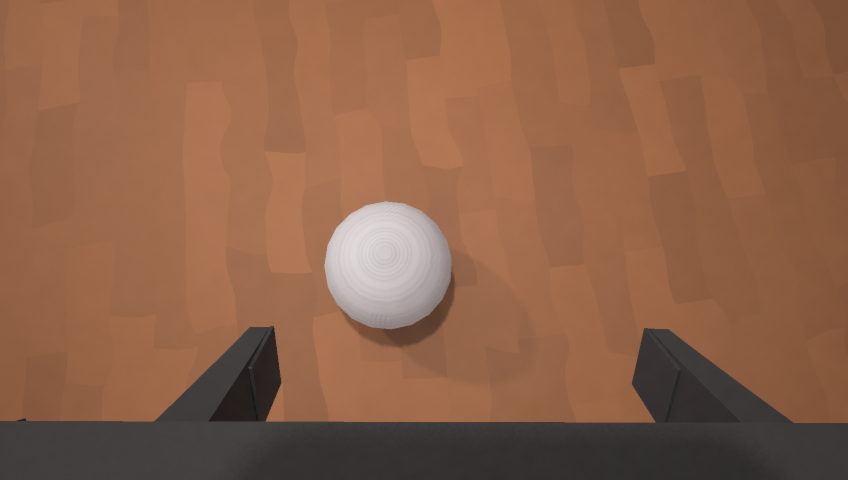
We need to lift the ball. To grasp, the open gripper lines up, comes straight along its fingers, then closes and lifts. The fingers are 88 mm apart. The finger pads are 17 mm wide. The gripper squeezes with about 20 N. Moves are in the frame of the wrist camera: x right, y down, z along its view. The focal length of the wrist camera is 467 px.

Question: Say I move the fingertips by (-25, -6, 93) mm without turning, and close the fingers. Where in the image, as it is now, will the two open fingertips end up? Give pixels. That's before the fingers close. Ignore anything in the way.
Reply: (287, 288) and (486, 289)

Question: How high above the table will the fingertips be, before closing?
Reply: 48 mm

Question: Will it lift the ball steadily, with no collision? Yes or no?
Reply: No

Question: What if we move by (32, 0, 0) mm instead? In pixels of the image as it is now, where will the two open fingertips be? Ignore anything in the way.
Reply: (409, 355) and (768, 356)

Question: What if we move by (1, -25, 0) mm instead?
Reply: (284, 253) and (643, 255)

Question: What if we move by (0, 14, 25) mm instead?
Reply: (304, 380) and (598, 381)

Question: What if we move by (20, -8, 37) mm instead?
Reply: (376, 301) and (648, 303)
